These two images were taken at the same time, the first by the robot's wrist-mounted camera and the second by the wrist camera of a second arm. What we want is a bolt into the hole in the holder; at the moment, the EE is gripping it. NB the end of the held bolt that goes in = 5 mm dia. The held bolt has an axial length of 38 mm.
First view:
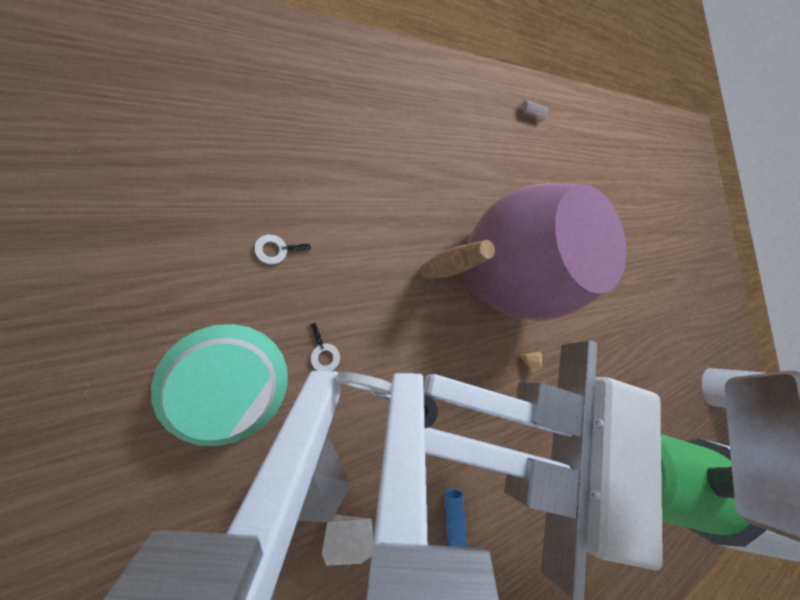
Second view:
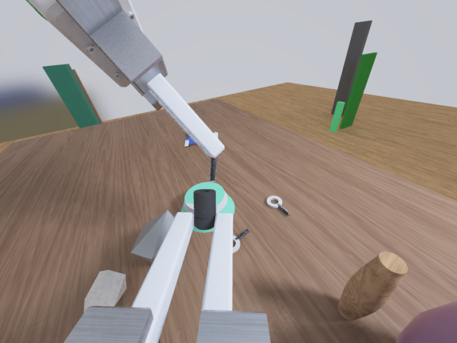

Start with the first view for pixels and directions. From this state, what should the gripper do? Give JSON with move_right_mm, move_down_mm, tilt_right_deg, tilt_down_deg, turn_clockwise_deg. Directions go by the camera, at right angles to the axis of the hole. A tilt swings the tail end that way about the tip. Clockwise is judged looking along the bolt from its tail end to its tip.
{"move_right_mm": 14.8, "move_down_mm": 7.1, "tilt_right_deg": 14, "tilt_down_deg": 7, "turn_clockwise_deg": 0}
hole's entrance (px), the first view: (421, 411)
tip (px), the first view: (388, 394)
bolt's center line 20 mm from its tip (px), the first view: (371, 386)
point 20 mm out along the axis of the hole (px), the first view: (423, 413)
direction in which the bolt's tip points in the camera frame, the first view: [0.28, 0.42, 0.86]
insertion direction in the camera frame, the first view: [0.04, 0.31, 0.95]
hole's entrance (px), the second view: (204, 190)
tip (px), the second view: (212, 181)
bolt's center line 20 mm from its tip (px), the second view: (214, 155)
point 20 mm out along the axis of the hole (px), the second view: (203, 160)
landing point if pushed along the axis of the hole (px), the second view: (212, 186)
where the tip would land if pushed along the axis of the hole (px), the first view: (388, 394)
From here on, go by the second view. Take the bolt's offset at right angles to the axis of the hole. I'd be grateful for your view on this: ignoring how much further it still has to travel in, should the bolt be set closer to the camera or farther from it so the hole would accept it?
closer
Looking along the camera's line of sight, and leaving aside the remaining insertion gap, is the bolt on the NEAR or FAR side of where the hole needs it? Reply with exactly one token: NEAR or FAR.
FAR
